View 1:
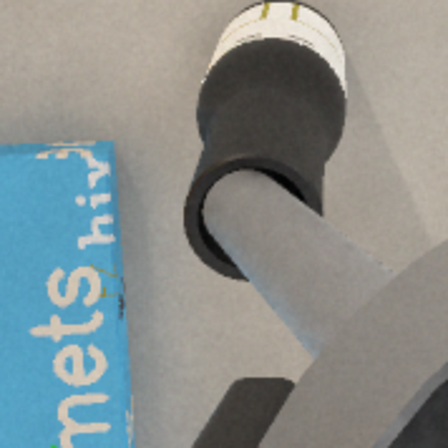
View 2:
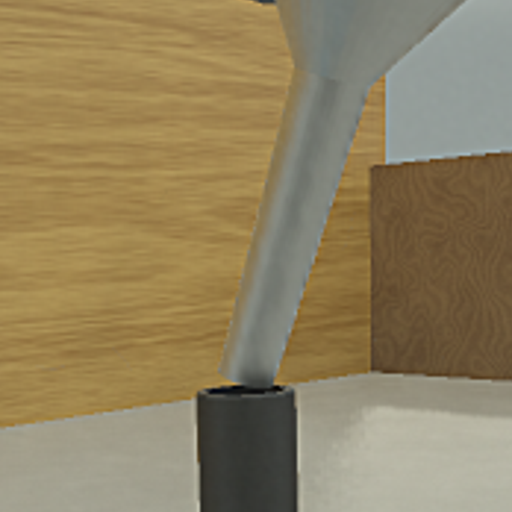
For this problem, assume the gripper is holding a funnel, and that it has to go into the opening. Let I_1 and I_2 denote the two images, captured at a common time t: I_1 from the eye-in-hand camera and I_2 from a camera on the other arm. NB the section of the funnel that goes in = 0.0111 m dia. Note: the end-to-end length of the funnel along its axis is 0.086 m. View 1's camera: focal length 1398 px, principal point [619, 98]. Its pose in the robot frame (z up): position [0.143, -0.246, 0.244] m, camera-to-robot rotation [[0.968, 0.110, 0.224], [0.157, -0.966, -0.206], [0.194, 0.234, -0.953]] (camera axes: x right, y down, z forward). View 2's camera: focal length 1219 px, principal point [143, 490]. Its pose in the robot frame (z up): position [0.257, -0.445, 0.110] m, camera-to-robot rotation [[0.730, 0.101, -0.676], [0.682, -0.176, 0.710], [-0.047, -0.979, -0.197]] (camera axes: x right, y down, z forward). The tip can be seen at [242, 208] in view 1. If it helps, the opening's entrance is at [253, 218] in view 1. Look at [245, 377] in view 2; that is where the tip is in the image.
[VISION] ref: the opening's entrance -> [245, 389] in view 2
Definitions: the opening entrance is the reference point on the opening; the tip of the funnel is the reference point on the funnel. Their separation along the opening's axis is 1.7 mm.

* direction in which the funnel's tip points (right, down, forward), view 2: [-0.23, 0.89, 0.40]

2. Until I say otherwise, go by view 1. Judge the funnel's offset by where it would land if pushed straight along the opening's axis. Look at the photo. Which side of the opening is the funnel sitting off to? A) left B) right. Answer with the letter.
A

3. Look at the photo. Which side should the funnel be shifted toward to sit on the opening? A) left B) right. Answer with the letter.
B
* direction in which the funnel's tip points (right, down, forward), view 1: [-0.53, -0.23, 0.82]

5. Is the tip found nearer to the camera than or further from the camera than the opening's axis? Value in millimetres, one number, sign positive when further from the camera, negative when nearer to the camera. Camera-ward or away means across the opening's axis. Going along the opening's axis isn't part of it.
-1.6

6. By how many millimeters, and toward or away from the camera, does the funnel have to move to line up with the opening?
1.6 mm away from the camera.
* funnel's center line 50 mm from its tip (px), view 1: [427, 385]
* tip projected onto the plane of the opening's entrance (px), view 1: [243, 203]

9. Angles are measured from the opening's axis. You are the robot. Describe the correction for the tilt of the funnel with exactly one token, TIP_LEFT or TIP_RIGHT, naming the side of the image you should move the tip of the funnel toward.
TIP_RIGHT

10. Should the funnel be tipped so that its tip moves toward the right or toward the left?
Its tip should move toward the right.
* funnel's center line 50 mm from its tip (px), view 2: [341, 44]
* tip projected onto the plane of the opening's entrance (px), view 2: [246, 388]
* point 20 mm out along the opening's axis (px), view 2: [241, 257]
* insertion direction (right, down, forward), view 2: [0.05, 0.98, 0.20]
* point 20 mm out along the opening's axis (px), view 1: [242, 282]

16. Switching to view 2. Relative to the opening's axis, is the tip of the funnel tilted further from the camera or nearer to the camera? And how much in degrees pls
further, 12 degrees

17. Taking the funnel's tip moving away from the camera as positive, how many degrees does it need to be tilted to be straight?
-12°
